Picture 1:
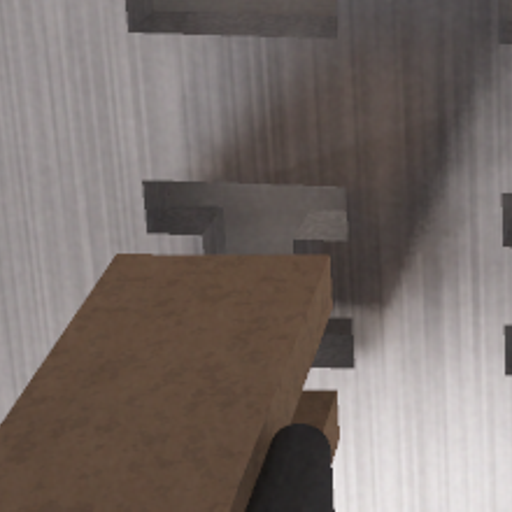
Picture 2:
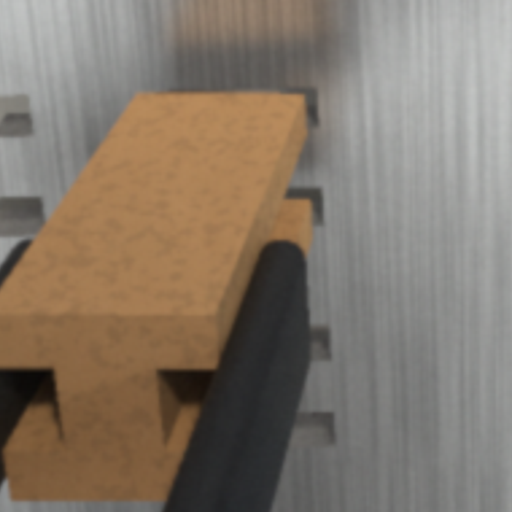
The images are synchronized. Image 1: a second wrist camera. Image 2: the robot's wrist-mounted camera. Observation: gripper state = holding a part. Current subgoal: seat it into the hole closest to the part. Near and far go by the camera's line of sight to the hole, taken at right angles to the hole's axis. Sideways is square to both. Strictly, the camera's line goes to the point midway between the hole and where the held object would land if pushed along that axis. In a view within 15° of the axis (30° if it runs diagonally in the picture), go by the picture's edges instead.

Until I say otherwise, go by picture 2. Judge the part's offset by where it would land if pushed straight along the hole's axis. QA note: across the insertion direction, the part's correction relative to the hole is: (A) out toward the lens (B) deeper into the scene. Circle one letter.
B

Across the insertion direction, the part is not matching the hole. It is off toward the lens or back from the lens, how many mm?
Toward the lens, 2.8 mm.

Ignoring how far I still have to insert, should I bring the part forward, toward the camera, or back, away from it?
I should bring it back.

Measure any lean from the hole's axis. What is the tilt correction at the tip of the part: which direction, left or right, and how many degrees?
Left, 4°

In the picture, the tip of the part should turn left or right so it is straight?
left

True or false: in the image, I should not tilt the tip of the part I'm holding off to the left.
False

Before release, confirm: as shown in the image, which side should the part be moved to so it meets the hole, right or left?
Right

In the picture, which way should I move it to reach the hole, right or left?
right
